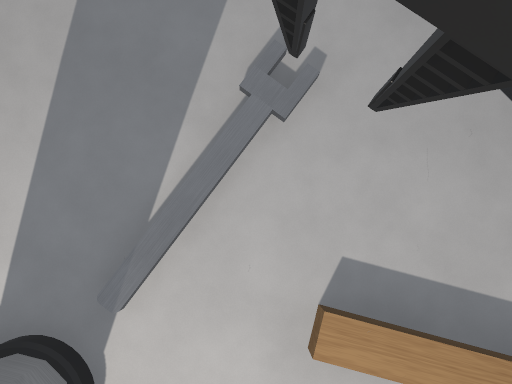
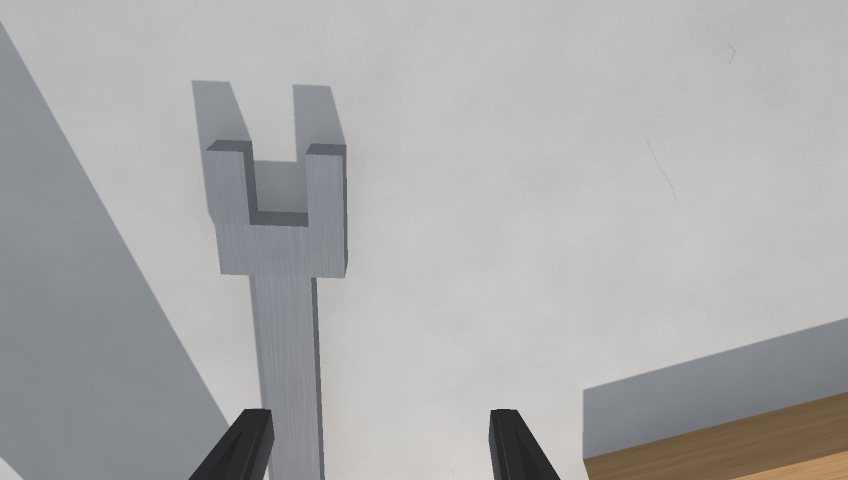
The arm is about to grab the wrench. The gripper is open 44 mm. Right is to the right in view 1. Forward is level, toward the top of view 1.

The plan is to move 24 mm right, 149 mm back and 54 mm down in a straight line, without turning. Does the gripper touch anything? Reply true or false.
false
